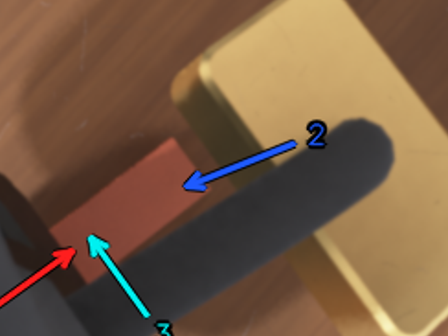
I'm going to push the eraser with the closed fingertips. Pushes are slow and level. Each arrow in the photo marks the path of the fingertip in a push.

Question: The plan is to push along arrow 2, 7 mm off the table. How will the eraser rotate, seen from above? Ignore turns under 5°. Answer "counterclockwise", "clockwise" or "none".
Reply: none
